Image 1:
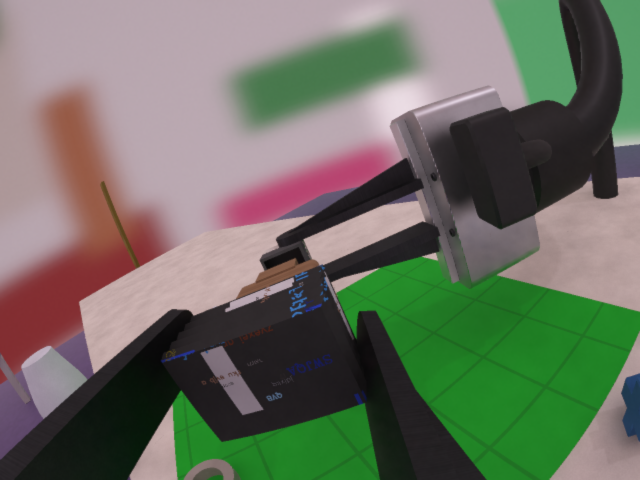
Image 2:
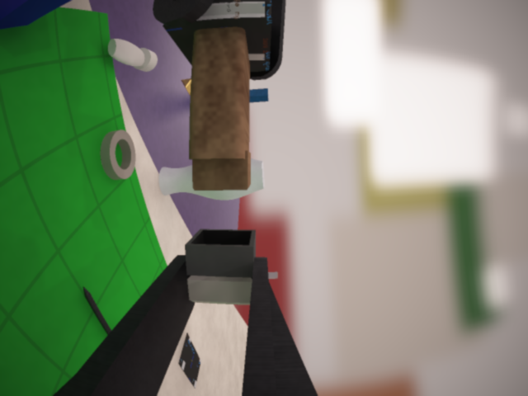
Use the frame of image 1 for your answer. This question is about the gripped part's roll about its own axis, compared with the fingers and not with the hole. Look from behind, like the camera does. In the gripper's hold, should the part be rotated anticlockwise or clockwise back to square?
It should be rotated clockwise by 22 degrees.
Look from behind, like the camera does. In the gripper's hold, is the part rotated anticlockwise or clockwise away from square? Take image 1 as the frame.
It's rotated anticlockwise by 22 degrees.
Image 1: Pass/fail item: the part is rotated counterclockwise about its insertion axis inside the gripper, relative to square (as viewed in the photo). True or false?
True
